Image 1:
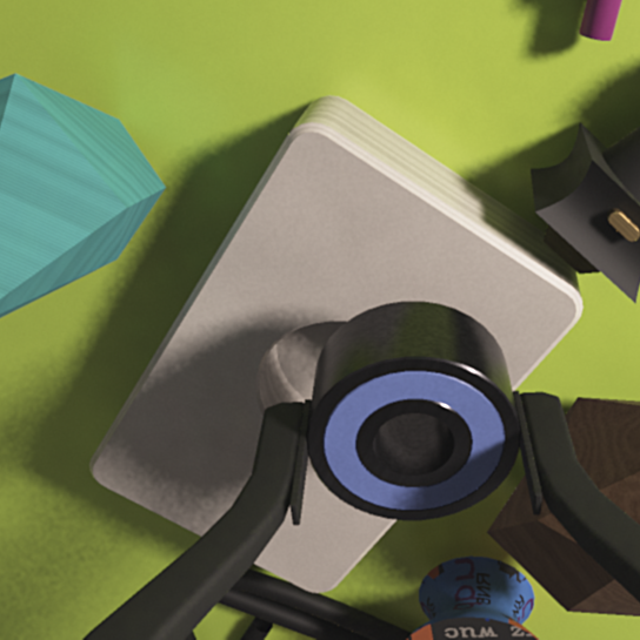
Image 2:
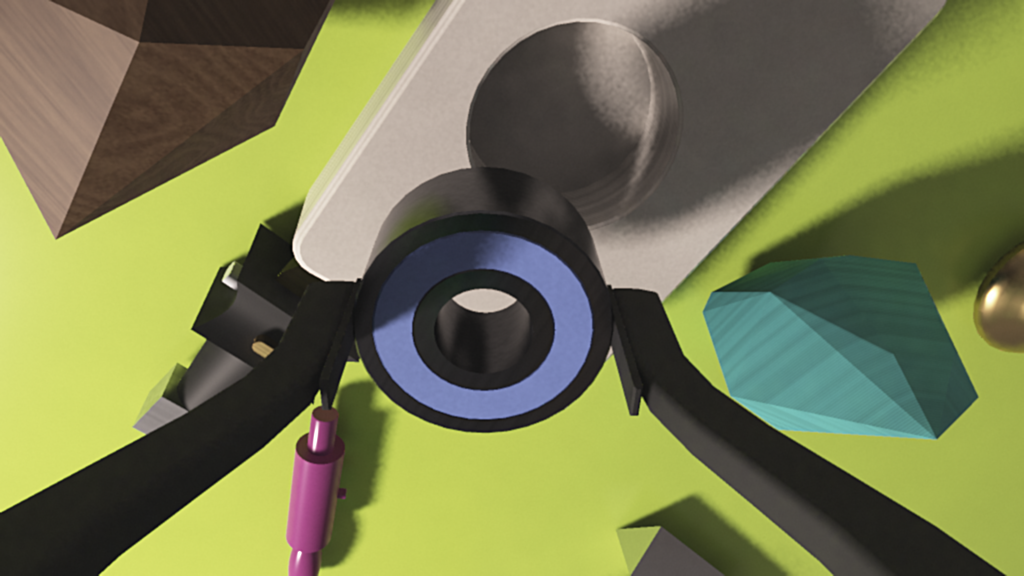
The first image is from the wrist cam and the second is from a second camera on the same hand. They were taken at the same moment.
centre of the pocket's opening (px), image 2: [576, 134]
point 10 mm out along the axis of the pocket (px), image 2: [589, 155]
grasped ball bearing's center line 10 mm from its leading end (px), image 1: [413, 418]
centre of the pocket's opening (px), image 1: [342, 396]
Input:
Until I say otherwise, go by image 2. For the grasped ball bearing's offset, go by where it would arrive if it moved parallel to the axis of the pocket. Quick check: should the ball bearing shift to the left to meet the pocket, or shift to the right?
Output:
It should shift to the right.
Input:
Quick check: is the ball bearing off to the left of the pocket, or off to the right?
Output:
It's off to the left.
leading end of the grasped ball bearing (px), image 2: [485, 275]
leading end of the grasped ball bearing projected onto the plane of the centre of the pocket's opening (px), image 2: [475, 223]
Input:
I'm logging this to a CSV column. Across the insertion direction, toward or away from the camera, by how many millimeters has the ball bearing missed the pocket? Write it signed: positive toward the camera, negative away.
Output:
-8.9
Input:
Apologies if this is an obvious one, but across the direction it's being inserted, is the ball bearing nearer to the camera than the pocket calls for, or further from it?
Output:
further
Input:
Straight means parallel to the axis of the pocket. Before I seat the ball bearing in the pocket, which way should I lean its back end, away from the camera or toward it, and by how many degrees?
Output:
Away from the camera, by 5 degrees.
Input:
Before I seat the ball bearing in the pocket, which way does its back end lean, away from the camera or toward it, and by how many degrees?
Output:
Toward the camera, by 5 degrees.
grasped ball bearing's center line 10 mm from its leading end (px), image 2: [484, 307]
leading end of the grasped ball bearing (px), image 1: [411, 383]
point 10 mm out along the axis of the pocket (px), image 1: [334, 424]
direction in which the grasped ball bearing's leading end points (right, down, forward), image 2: [-0.02, -0.47, 0.88]
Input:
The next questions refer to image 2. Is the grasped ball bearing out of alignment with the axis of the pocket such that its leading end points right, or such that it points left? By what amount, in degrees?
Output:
5° right
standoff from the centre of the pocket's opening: 18.7 mm
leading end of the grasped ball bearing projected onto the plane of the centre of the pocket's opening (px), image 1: [419, 331]
